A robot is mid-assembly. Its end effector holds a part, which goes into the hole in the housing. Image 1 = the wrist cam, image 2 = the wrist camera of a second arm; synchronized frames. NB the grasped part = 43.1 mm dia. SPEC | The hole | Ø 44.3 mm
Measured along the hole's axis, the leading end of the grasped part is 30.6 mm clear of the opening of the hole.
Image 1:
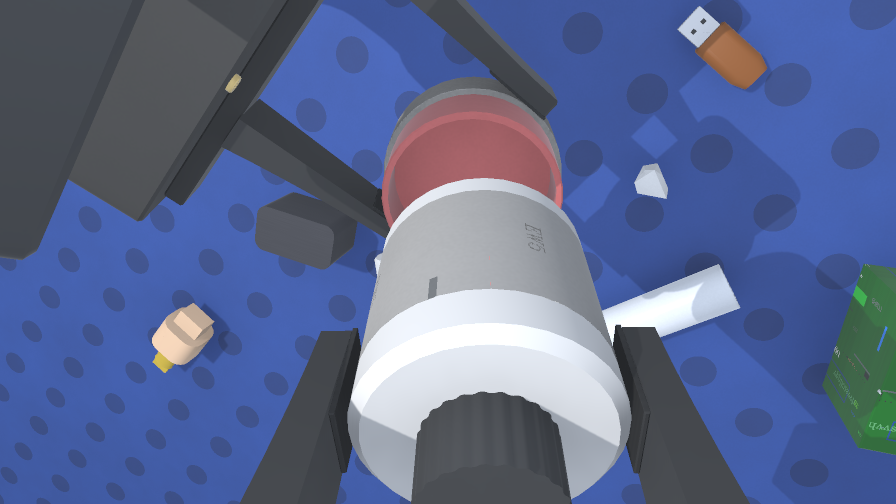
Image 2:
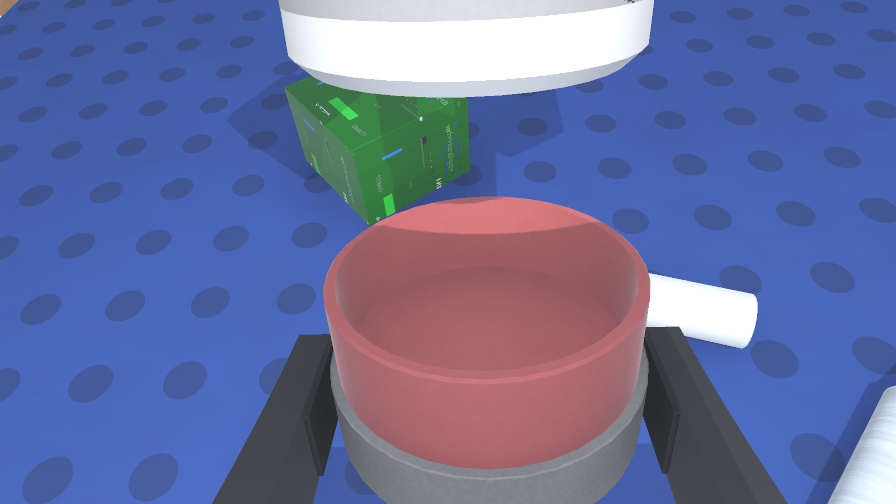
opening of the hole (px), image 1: (471, 200)
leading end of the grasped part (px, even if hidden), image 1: (481, 263)
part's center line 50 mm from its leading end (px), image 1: (488, 453)
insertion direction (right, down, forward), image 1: [0.04, -0.51, 0.86]
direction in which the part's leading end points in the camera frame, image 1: [0.03, -0.55, 0.84]
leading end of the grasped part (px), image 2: (466, 55)
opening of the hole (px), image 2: (483, 267)
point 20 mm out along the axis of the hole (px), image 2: (479, 140)
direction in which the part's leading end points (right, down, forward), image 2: [0.04, 0.87, 0.50]
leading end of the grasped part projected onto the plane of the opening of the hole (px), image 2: (474, 260)
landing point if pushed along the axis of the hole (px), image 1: (480, 201)
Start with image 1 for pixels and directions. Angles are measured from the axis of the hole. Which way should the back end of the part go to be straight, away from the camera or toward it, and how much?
Toward the camera, 2 degrees.
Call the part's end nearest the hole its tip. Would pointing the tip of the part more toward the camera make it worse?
Yes
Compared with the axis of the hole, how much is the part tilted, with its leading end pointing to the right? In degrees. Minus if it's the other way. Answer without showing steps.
-1
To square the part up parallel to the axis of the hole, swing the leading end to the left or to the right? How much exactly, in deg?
right, 1°
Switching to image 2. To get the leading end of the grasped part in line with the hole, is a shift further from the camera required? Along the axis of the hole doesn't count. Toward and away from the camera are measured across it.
no
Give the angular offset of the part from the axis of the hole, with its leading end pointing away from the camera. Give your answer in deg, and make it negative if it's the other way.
-2
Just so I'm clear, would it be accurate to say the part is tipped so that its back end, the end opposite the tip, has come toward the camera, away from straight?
No
